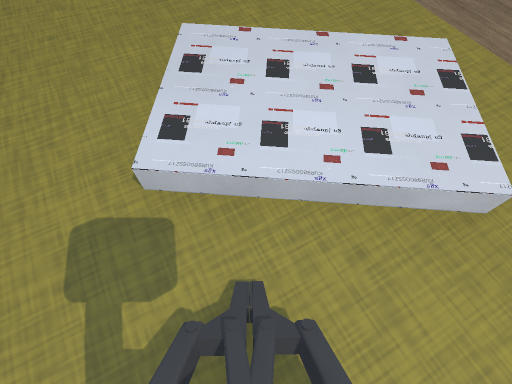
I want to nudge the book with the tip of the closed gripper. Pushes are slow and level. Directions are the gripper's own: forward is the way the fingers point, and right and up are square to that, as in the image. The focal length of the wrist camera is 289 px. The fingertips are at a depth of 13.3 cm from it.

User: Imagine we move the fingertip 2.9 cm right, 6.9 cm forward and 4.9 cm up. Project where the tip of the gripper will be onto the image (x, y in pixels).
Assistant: (296, 144)

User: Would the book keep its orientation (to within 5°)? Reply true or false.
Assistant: true

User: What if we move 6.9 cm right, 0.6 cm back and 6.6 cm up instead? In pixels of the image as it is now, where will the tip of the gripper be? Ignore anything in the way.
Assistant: (444, 153)

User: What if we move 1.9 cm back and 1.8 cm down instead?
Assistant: (249, 353)
